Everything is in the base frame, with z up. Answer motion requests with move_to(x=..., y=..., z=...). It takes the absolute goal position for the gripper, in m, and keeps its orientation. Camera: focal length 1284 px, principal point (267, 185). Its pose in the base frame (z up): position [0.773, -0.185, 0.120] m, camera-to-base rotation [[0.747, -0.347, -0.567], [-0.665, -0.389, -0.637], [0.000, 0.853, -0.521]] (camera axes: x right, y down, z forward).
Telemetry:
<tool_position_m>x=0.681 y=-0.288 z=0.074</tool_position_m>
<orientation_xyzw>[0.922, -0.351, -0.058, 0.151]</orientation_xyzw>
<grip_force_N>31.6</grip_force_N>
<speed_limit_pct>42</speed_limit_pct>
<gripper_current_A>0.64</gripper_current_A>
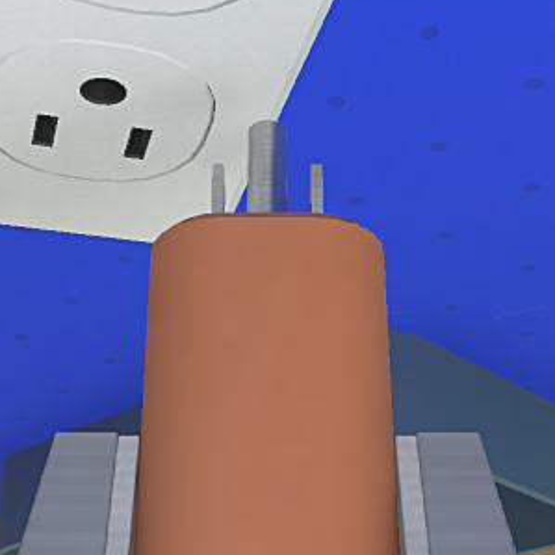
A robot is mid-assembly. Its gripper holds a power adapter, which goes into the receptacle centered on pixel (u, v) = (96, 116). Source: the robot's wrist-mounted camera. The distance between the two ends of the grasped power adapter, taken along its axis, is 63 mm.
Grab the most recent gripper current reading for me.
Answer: 0.64 A
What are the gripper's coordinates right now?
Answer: x=0.681 y=-0.288 z=0.074
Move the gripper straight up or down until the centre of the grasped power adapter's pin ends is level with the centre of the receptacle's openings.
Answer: move_to(x=0.681, y=-0.288, z=0.066)
